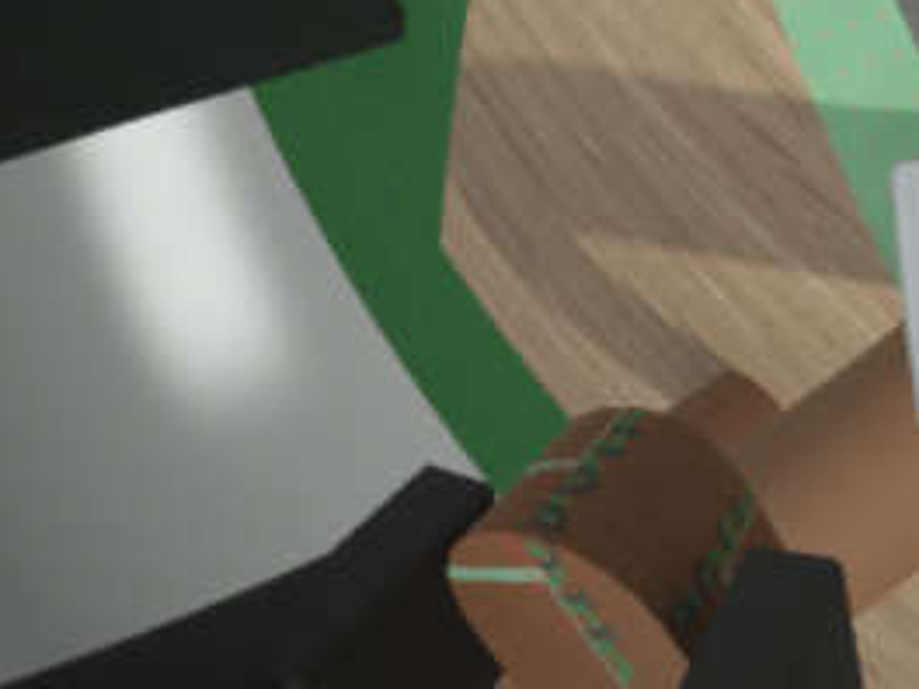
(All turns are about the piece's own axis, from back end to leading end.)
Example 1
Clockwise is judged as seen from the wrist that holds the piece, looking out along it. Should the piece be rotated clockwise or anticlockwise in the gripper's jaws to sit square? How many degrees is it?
20 deg clockwise
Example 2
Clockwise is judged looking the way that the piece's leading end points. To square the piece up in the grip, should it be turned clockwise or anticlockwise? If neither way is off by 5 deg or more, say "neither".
Clockwise
